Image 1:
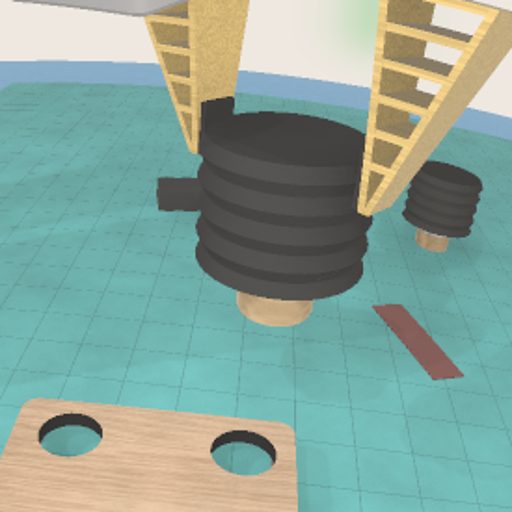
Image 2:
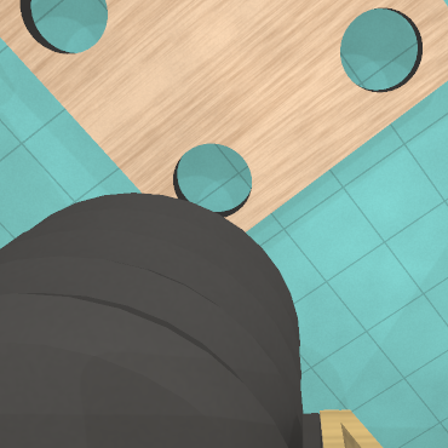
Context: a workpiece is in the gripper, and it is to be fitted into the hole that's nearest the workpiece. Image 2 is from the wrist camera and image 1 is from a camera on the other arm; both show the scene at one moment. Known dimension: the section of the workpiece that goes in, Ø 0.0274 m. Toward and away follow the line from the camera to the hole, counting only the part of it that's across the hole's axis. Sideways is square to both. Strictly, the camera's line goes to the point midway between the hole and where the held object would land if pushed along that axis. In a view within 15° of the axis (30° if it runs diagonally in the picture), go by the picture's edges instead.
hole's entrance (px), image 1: (243, 452)
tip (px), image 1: (274, 306)
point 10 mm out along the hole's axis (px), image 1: (246, 434)
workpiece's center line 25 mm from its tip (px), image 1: (280, 245)
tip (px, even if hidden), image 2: (169, 293)
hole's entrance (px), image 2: (212, 181)
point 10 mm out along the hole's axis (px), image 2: (208, 190)
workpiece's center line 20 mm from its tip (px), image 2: (144, 341)
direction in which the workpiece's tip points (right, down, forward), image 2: [-0.03, -0.19, 0.98]
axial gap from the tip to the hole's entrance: 69.2 mm
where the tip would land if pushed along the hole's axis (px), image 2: (212, 195)
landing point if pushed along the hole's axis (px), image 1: (251, 446)
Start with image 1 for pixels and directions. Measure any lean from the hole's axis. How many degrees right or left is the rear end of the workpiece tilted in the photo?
2° left.
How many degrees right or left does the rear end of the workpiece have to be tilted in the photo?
2° right.
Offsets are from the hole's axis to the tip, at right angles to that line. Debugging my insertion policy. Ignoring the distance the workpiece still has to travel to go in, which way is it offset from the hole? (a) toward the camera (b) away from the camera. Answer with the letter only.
b
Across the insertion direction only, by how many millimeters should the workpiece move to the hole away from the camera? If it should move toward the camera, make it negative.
-4.2 mm
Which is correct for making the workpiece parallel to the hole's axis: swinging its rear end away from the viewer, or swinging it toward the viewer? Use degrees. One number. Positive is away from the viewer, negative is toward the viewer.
3
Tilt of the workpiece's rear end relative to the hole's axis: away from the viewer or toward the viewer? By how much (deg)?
toward, 3°
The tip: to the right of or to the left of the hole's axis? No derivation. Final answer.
right
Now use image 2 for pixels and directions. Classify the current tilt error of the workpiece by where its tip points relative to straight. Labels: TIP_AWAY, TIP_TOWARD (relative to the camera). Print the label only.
TIP_AWAY
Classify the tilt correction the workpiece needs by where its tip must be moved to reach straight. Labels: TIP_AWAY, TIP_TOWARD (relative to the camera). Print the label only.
TIP_TOWARD
